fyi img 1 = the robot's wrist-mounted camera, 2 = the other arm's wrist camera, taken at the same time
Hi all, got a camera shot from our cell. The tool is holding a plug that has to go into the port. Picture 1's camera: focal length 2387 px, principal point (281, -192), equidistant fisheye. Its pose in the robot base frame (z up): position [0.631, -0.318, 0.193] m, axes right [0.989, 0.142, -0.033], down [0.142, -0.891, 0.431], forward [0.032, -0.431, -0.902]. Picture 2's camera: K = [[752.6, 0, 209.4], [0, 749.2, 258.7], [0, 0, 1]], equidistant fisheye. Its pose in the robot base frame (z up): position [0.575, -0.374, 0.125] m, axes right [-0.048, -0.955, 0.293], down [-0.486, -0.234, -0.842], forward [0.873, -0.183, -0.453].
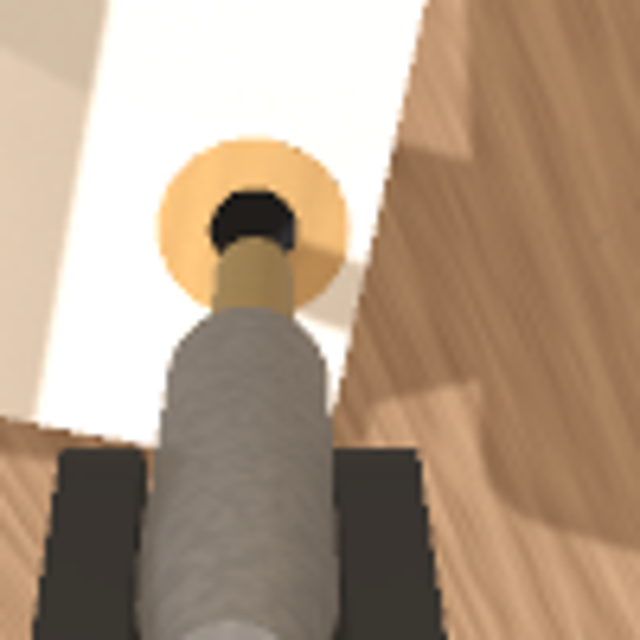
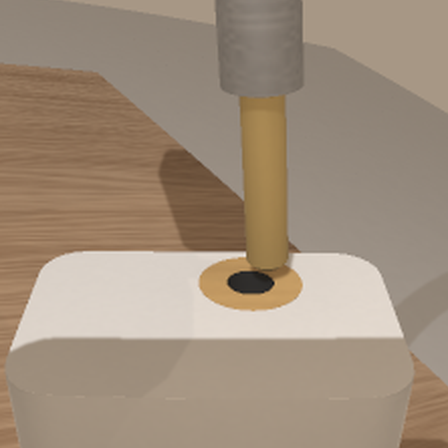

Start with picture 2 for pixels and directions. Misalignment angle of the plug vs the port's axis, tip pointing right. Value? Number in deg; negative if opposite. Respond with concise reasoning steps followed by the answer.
Tip at (267, 263)
20 mm back along its center line: (261, 62)
If it were straight, that would be at (276, 60)
The difference has a component of 15.4 px left
At about 11.76 px/mm, that's 15.4 / 11.76 = 1.3 mm
Its back end leans asin(1.3 / 20) = 4° that way, so its tip points right
Final answer: 4
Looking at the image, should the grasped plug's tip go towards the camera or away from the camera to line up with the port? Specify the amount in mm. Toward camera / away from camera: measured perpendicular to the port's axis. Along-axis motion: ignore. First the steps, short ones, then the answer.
Picture 2: tip at (267, 263), port at (250, 282)
Picture 1: tip at (254, 271), port at (253, 229)
Let g be the gap along the axis, d the offset away from picture 2's camera, and s the offset to the right in picture 2
s ≈ 1.6 mm
In picture 2 it looks 1.9 mm out along the axis: 0.86 g + 0.51 d - 0.01 s = 1.9
In picture 1 it looks 0.1 mm across the axis (right is positive): 0.97 d - 0.26 s = 0.1
Solving: g = 1.9 mm, d = 0.5 mm
Final answer: towards, 0.5 mm
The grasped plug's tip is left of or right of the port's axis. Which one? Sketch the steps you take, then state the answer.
Tip at (267, 263), port at (250, 282)
Gap along the axis ≈ 1.9 mm
Pushed straight in, it lands at (266, 280)
Its miss has a component of 16.1 px right
Scale that way ≈ 10.28 px/mm
Offset = 16.1 / 10.28 = 1.6 mm
Final answer: right
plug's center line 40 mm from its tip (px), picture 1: (237, 578)
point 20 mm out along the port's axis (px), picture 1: (252, 376)
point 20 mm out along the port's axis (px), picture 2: (257, 82)
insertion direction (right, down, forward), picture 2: [-0.01, 0.87, 0.49]
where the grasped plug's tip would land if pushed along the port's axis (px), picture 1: (254, 259)
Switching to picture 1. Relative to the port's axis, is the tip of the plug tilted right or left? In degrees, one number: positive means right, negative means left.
1
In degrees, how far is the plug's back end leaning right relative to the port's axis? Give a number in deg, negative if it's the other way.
-1
